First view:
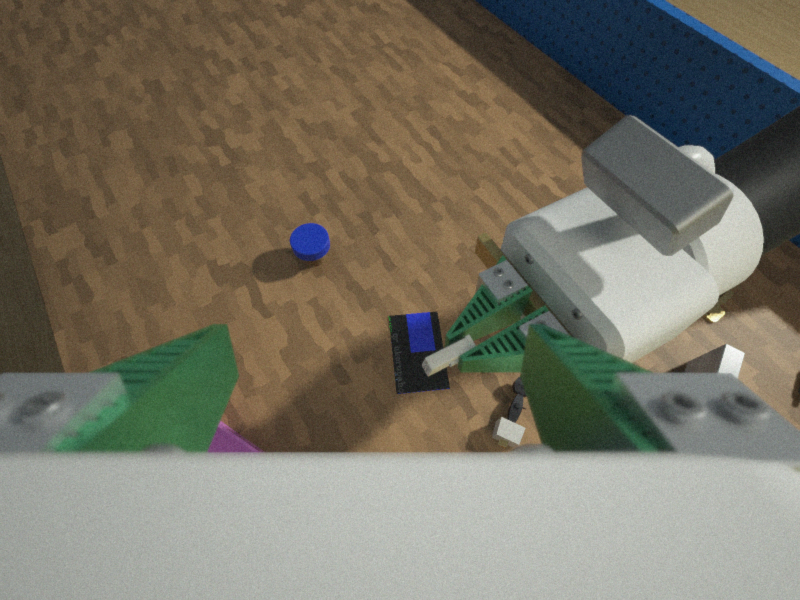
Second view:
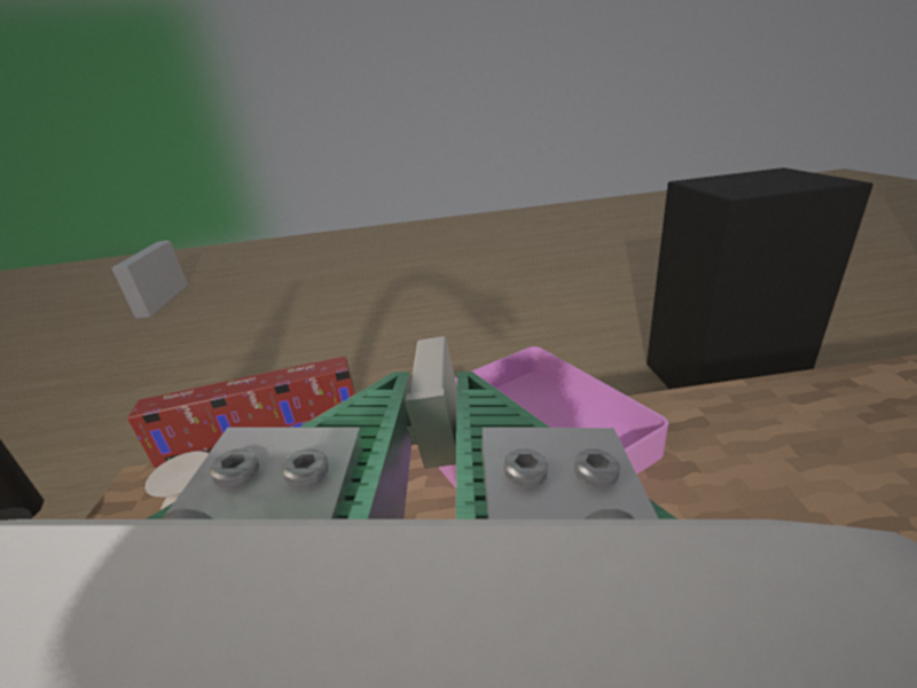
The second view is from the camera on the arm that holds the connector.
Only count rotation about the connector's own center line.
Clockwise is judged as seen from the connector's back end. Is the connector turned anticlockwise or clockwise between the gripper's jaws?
Anticlockwise

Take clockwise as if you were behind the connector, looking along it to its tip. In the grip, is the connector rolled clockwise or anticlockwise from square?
Anticlockwise
